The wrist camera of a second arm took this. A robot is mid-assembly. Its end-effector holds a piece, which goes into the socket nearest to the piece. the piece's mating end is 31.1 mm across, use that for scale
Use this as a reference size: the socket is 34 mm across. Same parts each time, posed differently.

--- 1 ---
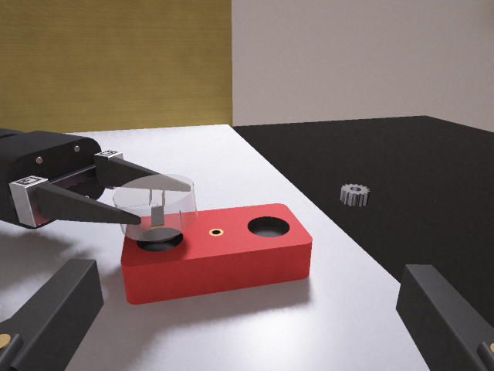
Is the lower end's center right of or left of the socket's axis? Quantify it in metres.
right, 0.0021 m

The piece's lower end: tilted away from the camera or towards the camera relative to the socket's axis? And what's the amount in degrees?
away, 2°

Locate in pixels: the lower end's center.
[162, 230]

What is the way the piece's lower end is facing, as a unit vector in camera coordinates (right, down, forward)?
[0.06, 0.90, 0.43]

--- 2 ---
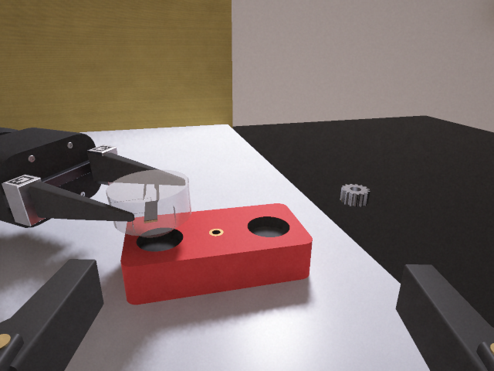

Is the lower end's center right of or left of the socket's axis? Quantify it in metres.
left, 0.0024 m

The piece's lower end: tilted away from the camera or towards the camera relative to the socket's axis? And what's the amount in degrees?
away, 1°

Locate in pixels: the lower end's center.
[155, 226]

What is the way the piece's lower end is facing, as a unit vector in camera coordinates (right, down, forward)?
[0.03, 0.91, 0.41]

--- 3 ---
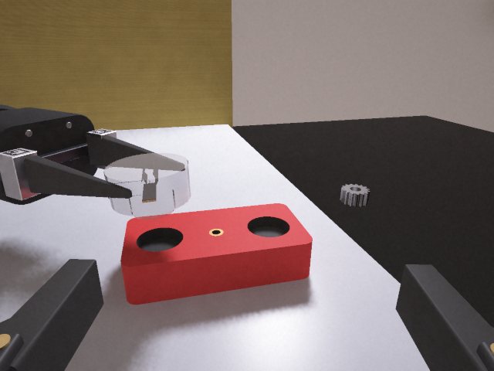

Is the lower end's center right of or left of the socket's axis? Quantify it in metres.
left, 0.0022 m

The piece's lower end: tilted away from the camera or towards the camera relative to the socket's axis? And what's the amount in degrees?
0°

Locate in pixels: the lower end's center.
[154, 209]

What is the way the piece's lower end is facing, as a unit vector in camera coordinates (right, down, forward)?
[0.03, 0.92, 0.39]

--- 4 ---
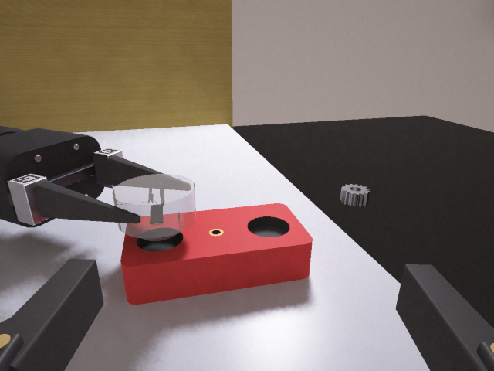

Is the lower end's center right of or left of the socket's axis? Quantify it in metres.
0.0000 m

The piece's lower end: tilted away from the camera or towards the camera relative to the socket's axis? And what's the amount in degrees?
0°

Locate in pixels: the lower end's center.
[159, 230]

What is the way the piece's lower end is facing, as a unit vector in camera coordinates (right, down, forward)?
[-0.01, 0.93, 0.38]

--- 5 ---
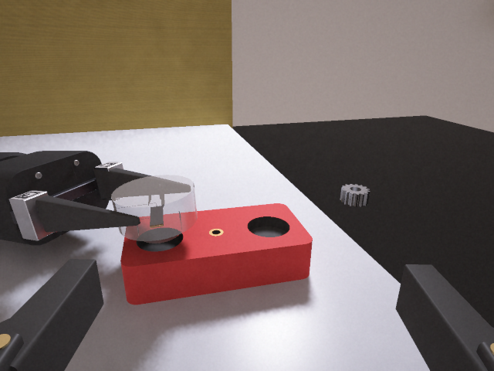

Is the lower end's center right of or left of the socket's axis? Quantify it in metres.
right, 0.0011 m

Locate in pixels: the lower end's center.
[160, 232]

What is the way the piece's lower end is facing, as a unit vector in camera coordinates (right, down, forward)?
[0.05, 0.92, 0.39]

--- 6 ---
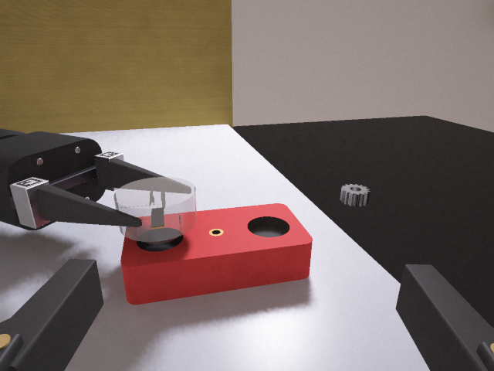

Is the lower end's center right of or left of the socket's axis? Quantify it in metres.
right, 0.0005 m

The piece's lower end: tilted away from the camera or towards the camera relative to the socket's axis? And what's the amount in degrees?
0°

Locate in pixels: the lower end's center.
[160, 233]

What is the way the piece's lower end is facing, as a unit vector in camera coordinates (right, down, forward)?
[0.00, 0.92, 0.38]
